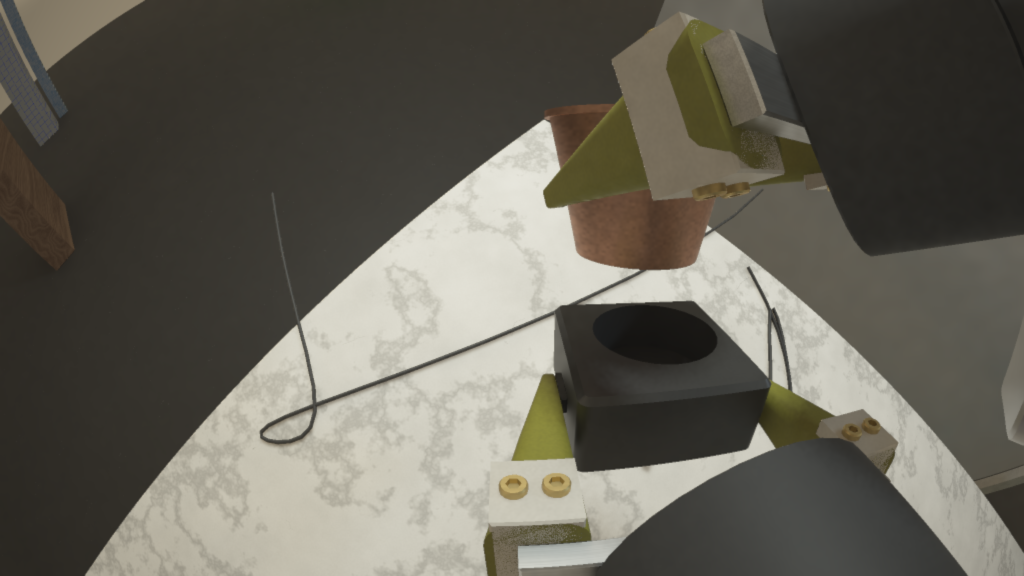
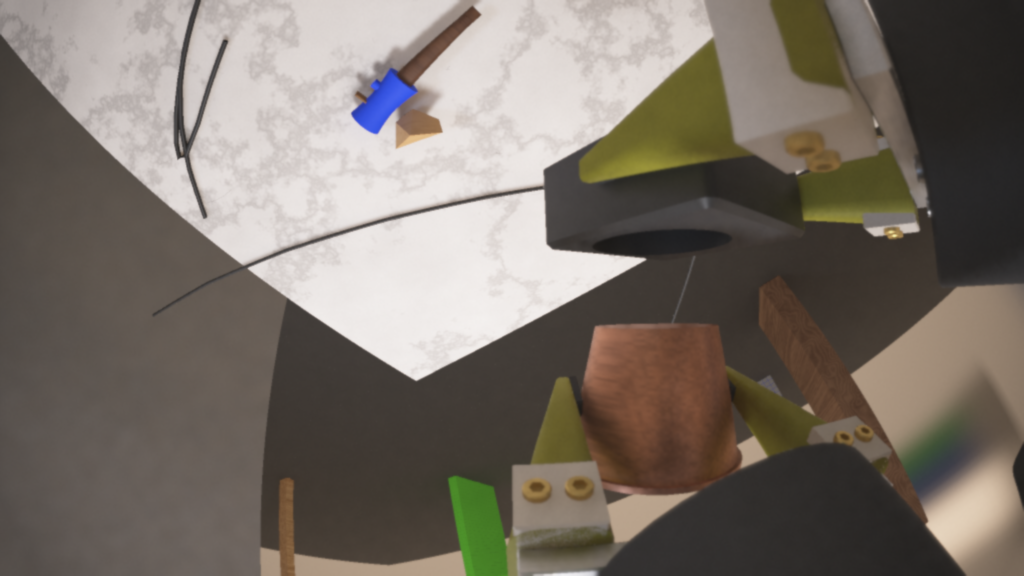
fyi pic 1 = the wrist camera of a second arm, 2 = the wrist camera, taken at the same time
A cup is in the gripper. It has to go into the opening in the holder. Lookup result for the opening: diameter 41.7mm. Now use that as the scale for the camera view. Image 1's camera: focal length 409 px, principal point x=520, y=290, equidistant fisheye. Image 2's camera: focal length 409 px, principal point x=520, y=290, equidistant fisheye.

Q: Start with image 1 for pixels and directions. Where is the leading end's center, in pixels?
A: x=636, y=252

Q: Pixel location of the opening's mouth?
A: x=655, y=330

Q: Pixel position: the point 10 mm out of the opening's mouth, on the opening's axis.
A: x=659, y=302

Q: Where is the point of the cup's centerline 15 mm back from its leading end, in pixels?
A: x=639, y=205

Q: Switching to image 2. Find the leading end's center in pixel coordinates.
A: x=656, y=325

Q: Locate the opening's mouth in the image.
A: x=662, y=244

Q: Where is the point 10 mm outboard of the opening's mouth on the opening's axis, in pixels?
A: x=664, y=278

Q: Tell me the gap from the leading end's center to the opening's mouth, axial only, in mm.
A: 23.8 mm

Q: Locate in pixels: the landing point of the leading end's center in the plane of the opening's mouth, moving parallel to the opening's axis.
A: x=653, y=250

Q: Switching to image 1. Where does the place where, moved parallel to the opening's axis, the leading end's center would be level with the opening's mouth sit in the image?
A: x=630, y=319

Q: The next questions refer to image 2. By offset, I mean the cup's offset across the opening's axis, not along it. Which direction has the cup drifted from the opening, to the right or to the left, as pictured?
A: It has drifted to the left.

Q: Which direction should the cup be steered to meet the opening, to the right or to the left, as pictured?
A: It should be steered to the right.

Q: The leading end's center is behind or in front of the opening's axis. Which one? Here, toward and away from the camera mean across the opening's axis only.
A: behind

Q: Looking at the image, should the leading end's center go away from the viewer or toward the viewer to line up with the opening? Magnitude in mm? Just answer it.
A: toward, 10.5 mm

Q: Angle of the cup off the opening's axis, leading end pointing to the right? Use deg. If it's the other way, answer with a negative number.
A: 1

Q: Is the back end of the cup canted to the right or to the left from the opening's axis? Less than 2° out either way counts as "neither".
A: neither
